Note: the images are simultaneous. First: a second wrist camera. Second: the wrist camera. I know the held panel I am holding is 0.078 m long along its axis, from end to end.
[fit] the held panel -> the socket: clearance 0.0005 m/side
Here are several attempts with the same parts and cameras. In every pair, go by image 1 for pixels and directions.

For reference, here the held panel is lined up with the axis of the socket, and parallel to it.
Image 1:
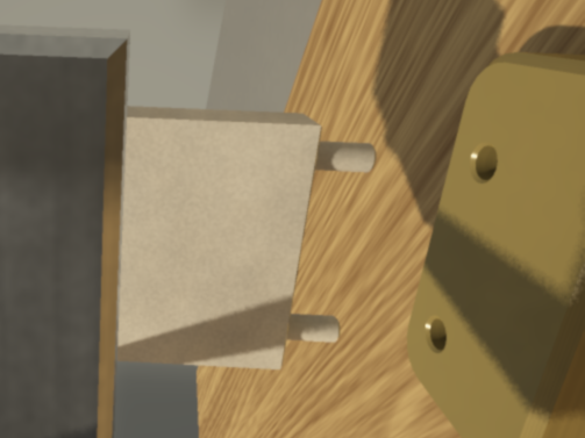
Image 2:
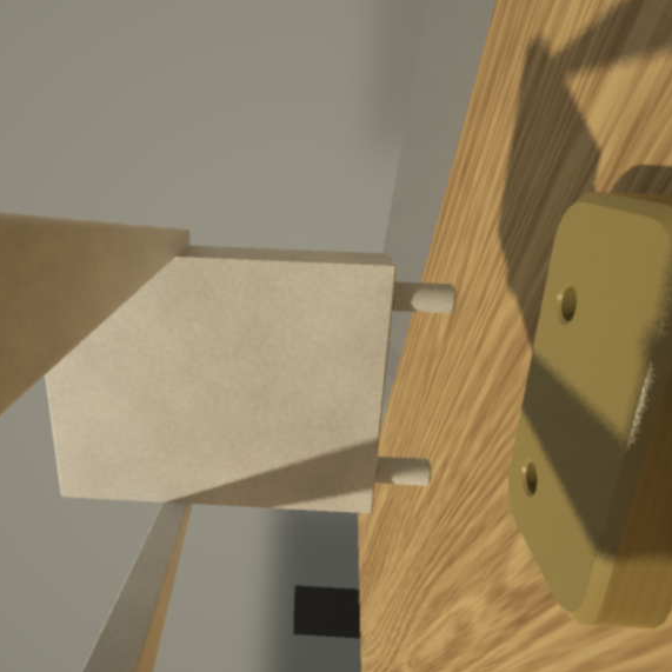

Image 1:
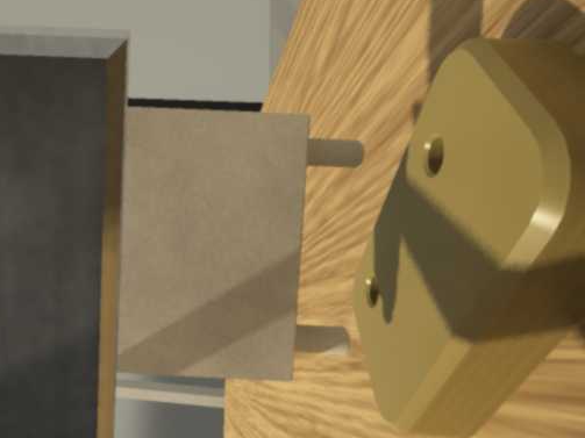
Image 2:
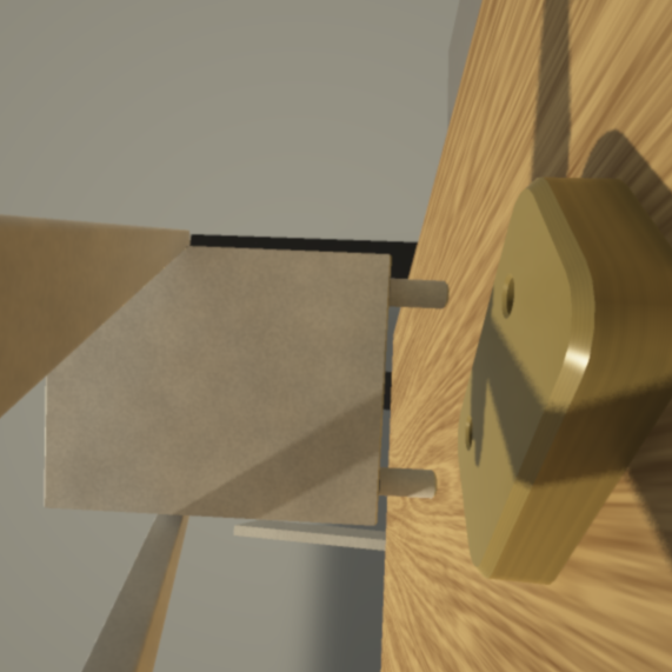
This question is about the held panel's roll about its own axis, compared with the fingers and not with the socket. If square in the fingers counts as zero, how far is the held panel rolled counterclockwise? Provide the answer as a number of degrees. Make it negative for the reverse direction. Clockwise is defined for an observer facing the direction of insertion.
16.1
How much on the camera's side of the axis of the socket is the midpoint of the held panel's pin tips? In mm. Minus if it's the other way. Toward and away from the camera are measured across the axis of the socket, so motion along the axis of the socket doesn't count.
-0.4
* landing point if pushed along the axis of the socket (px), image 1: (397, 251)

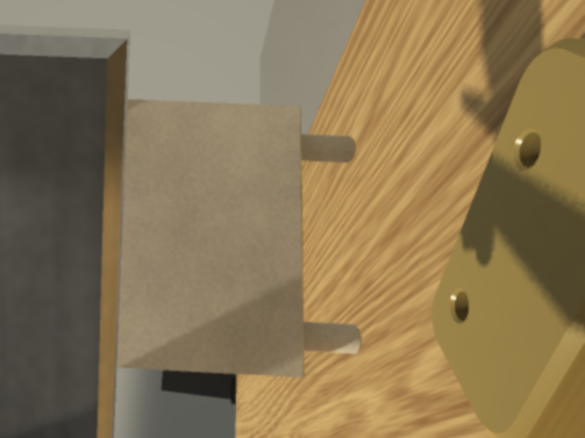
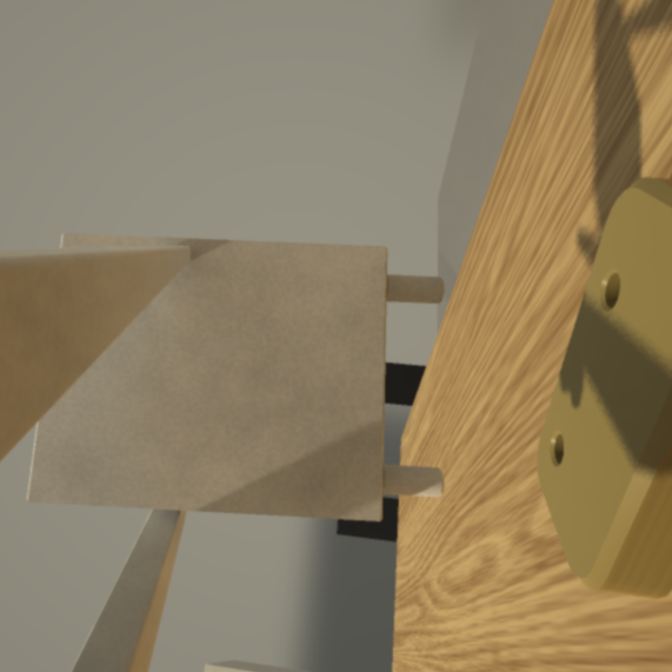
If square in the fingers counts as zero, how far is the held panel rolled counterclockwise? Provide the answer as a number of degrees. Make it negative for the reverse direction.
30.0
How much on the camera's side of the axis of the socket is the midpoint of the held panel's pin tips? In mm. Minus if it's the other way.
5.5
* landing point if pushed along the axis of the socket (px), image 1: (505, 255)

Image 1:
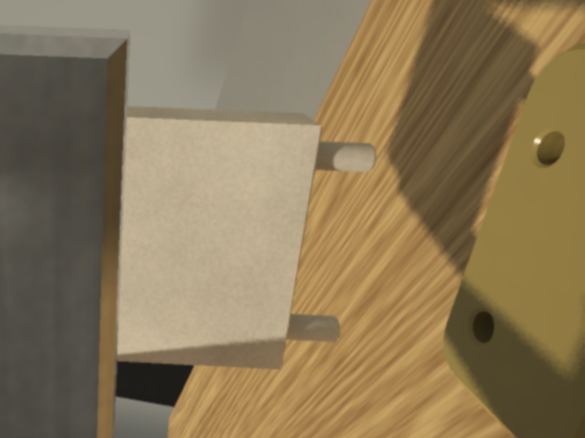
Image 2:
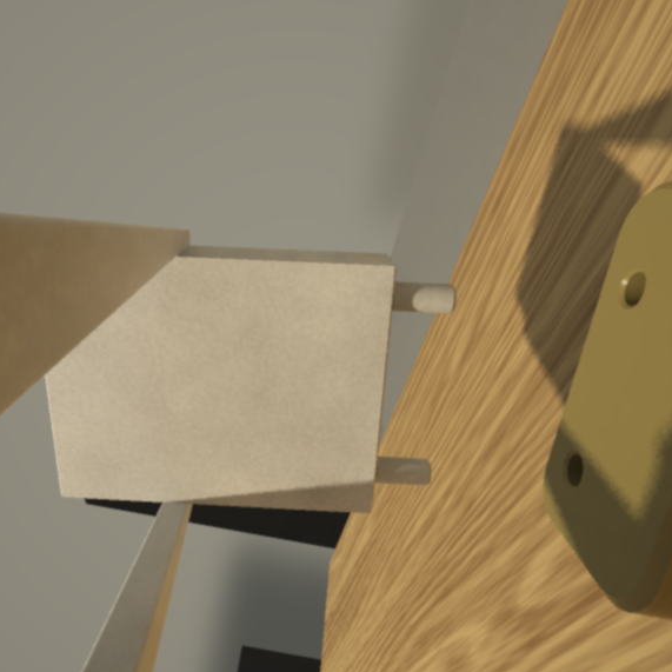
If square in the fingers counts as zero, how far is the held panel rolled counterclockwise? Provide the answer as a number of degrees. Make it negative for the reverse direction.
0.0
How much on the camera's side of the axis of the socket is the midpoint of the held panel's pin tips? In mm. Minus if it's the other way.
-1.3
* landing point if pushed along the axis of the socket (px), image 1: (501, 275)

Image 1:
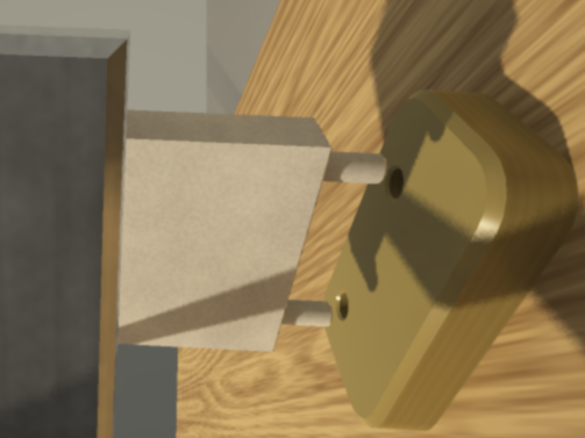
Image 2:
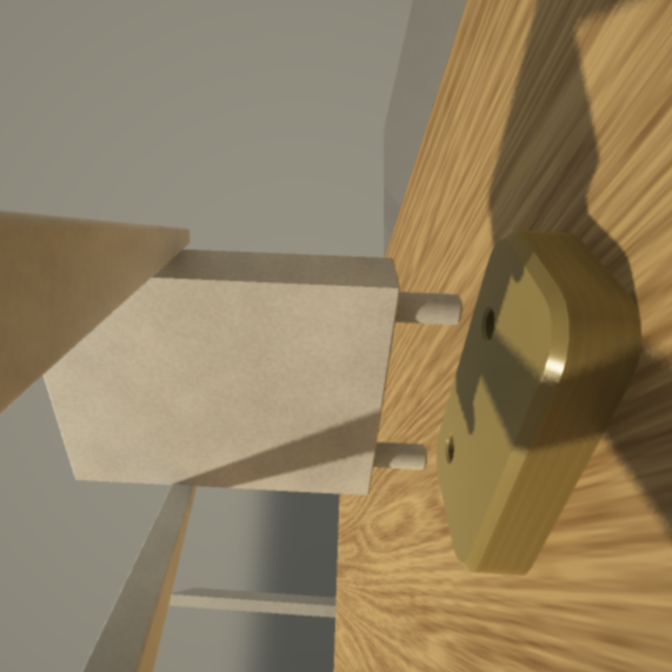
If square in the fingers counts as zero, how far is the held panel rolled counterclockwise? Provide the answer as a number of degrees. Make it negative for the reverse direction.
-14.8
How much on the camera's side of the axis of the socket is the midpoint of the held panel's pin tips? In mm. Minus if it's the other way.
18.6
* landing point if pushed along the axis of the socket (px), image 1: (407, 252)
